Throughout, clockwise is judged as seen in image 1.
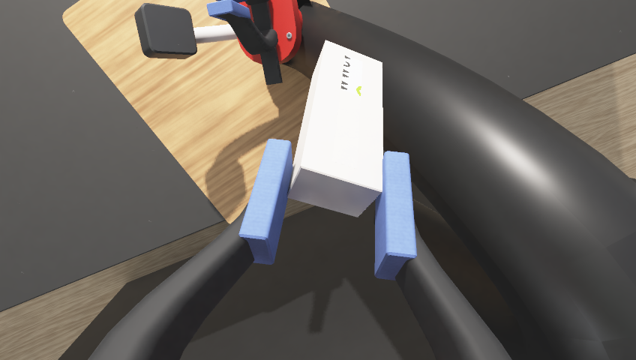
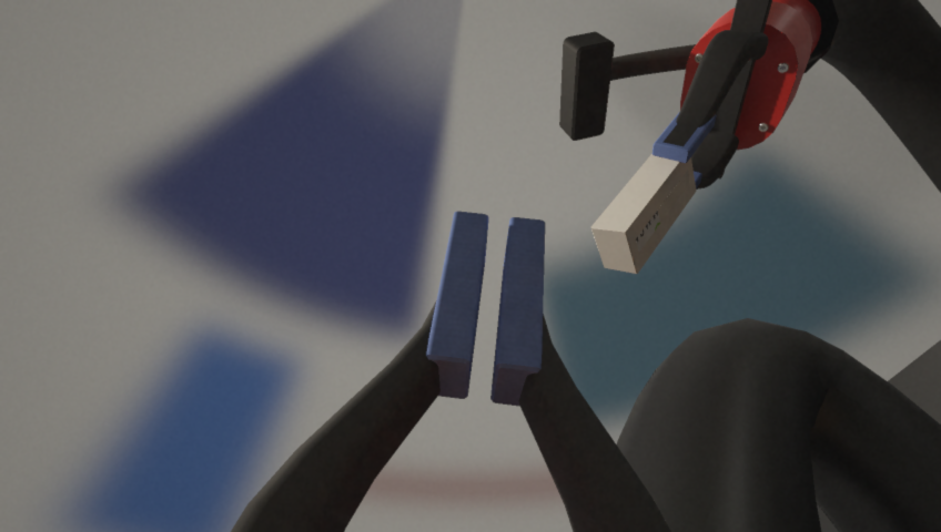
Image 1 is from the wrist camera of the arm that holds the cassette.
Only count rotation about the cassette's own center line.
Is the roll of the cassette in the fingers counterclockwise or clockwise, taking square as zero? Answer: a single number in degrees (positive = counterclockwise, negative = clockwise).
-17

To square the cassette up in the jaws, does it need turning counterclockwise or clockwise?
Counterclockwise
